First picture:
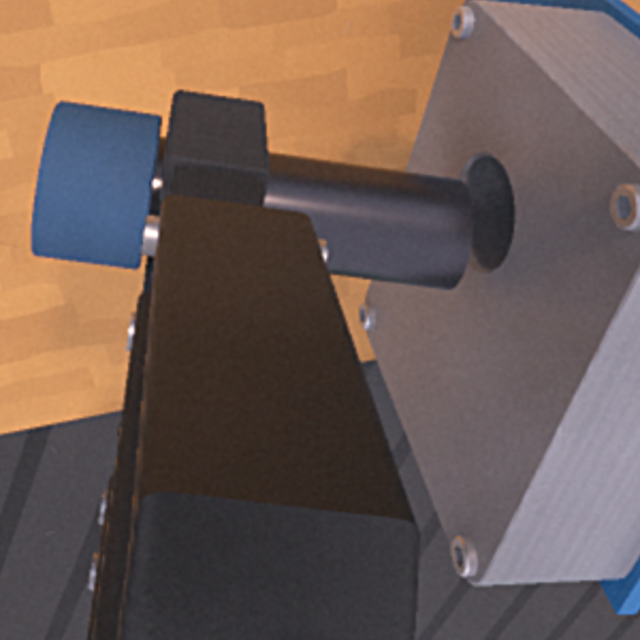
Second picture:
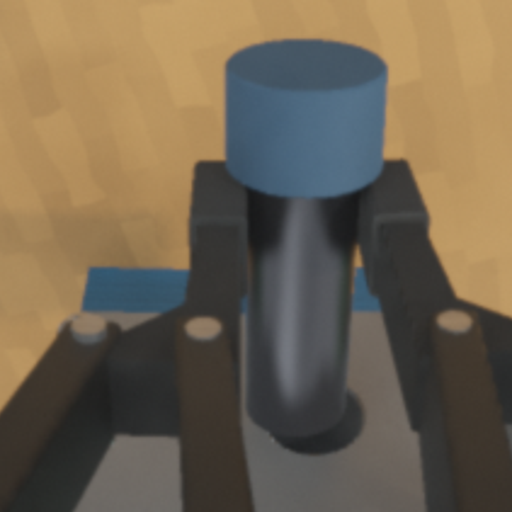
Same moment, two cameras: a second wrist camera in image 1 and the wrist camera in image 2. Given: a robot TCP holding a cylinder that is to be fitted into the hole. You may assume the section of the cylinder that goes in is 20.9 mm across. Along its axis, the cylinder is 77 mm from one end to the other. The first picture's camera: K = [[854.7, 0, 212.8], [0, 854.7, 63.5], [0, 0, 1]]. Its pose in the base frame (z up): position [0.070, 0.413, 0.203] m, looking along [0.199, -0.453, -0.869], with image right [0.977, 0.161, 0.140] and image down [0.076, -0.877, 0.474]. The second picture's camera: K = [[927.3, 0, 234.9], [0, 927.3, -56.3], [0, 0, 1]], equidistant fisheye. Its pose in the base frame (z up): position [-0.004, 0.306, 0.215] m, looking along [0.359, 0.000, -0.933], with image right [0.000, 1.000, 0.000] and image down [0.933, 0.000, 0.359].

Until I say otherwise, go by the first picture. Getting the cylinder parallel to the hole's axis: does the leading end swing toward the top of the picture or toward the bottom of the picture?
up
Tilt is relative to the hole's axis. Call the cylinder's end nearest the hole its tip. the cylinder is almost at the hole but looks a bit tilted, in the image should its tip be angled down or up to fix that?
its tip should be angled up.
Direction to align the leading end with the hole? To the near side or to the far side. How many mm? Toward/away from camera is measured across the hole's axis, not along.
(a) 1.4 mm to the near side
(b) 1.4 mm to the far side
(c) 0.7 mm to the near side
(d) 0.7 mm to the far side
a
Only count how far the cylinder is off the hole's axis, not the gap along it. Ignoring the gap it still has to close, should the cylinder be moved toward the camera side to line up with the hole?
Yes
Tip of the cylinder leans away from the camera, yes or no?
No
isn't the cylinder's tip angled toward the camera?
yes
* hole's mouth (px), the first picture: [482, 211]
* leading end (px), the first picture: [451, 233]
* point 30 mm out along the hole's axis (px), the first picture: [332, 205]
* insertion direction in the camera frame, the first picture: [0.98, 0.08, 0.20]
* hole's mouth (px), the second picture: [313, 415]
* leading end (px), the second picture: [295, 404]
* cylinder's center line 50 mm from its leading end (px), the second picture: [302, 198]
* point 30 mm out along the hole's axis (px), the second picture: [321, 318]
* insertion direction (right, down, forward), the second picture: [0.00, 0.93, 0.36]
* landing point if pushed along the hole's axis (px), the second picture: [294, 421]
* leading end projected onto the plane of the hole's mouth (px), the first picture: [478, 234]
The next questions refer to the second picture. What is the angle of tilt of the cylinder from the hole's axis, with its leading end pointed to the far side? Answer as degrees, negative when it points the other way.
-9
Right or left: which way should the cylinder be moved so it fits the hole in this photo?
right
